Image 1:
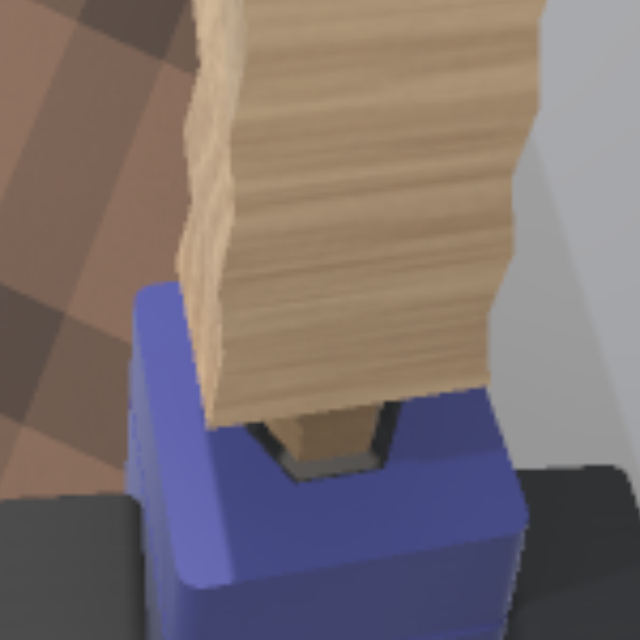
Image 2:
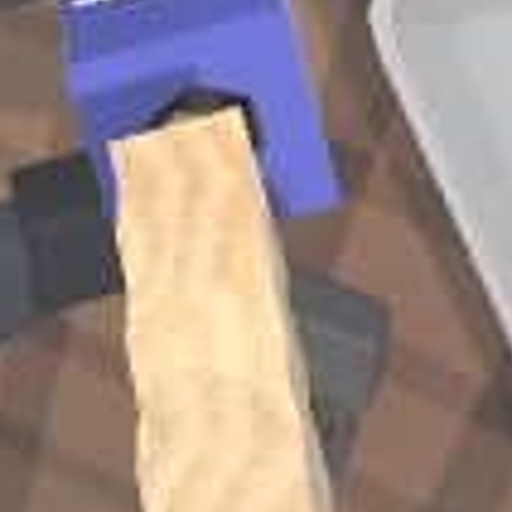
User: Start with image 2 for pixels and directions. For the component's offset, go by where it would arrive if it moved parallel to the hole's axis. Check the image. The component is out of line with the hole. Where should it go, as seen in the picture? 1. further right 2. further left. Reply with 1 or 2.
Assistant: 1
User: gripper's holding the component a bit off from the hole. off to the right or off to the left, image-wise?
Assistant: to the left
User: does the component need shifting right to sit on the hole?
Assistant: yes
